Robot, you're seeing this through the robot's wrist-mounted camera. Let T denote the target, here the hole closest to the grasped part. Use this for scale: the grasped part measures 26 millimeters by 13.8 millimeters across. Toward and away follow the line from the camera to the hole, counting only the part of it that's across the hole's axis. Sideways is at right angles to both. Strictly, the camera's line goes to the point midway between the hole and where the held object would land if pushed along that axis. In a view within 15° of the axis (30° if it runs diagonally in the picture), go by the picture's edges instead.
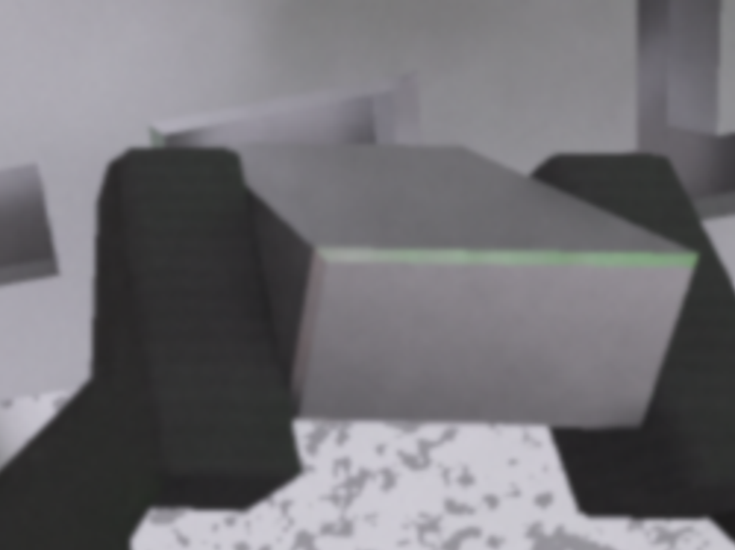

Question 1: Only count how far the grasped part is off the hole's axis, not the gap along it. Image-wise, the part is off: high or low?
Low

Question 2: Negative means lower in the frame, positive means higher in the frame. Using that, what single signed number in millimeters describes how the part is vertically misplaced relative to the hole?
-1.2 mm

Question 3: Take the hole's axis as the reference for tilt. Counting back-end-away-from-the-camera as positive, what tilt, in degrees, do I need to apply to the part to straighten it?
-3.2 degrees

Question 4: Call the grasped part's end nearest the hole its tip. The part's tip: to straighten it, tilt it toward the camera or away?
Away, by 3.2°.

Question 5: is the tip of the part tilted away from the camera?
no

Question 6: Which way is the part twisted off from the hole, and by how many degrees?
Clockwise, 12.1°

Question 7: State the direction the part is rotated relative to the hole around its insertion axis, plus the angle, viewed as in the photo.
clockwise, 12.1°

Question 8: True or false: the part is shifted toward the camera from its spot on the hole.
True

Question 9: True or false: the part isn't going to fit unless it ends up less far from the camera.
False

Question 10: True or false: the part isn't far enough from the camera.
True

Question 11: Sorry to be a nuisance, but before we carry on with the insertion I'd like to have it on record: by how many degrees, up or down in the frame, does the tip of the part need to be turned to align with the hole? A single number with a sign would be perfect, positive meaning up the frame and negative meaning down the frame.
-3.6°
